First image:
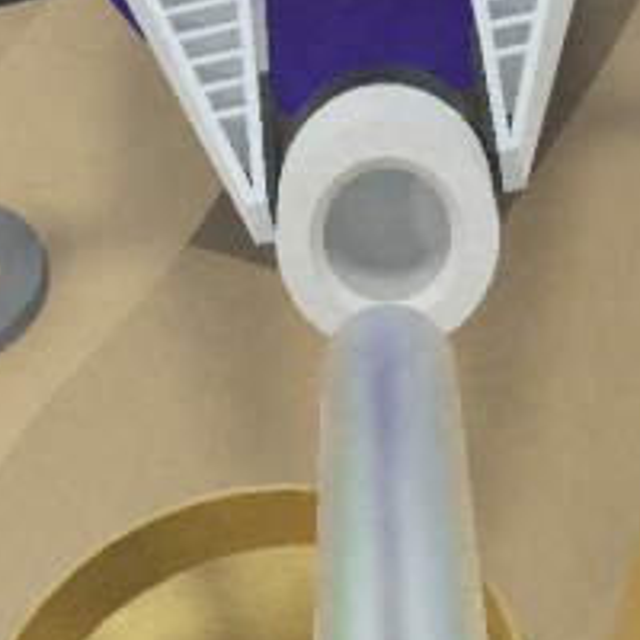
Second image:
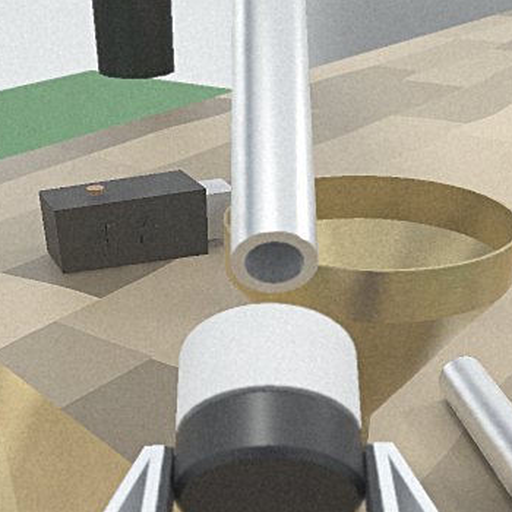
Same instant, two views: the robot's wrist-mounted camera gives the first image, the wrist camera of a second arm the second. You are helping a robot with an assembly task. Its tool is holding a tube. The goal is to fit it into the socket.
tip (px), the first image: (388, 373)
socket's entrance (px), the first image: (387, 241)
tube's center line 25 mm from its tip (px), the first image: (392, 465)
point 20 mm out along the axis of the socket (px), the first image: (390, 304)
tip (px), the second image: (274, 263)
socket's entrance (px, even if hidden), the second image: (267, 363)
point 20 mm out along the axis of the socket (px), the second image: (266, 264)
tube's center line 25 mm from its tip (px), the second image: (272, 157)
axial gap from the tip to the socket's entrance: 25 mm
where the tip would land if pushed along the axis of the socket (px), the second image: (276, 384)
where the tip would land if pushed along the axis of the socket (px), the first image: (385, 288)

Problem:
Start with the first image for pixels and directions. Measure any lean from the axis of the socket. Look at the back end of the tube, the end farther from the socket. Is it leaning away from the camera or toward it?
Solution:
Toward it

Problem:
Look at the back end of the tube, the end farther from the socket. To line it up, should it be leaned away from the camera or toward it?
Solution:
Away

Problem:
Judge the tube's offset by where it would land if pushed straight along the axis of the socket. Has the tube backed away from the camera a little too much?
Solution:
Yes

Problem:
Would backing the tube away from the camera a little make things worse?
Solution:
Yes

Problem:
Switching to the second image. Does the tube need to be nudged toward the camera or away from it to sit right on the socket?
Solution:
Toward it

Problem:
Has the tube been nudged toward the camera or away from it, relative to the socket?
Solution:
Away from it
